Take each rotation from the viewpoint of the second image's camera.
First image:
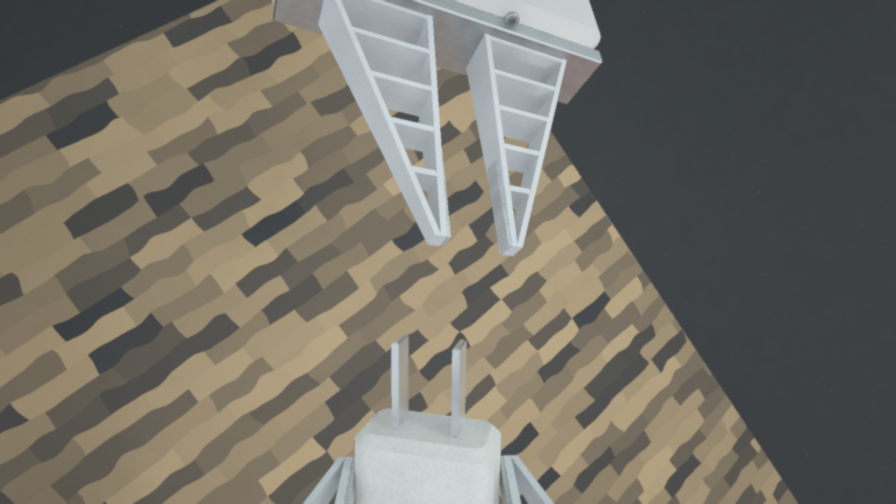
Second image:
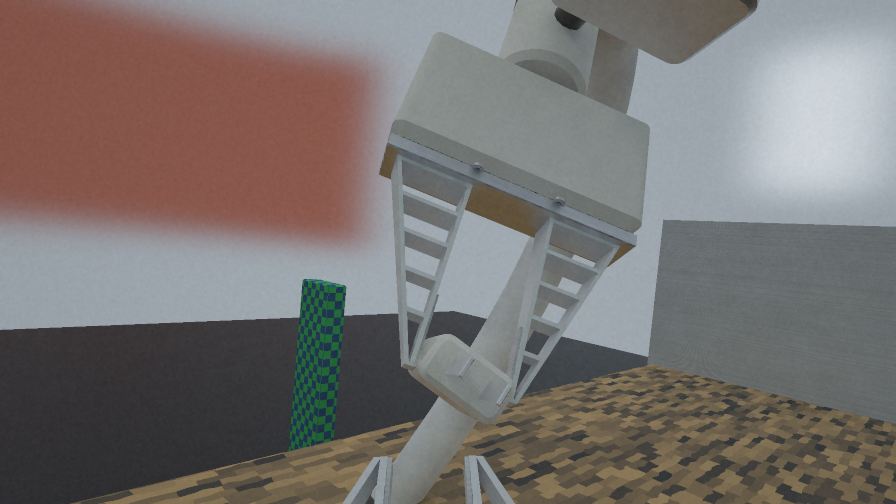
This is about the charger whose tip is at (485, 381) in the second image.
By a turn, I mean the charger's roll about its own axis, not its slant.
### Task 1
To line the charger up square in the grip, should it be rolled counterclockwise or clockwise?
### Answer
Counterclockwise
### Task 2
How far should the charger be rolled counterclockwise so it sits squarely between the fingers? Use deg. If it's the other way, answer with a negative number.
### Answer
16
